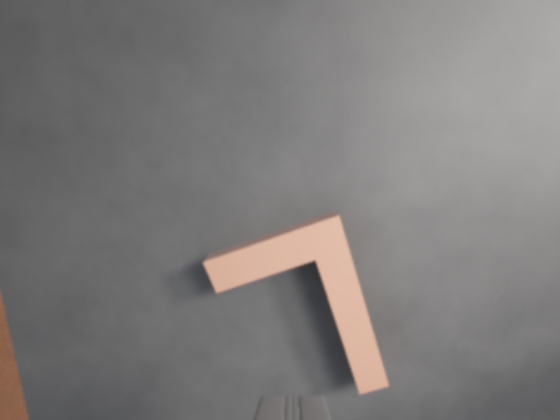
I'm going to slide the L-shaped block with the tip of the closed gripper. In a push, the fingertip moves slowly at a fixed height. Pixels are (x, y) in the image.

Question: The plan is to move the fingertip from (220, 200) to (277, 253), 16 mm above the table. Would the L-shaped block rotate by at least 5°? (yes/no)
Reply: no
